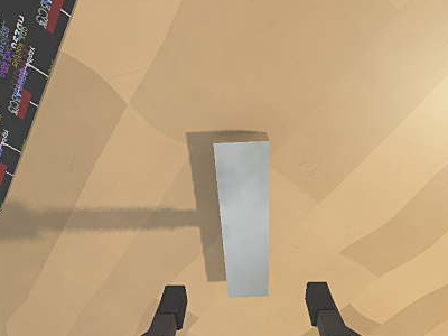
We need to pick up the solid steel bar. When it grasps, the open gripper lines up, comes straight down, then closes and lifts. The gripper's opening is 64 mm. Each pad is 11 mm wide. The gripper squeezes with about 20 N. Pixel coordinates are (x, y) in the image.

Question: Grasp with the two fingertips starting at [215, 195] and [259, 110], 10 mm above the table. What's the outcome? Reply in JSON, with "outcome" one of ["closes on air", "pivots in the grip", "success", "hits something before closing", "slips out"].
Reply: {"outcome": "hits something before closing"}
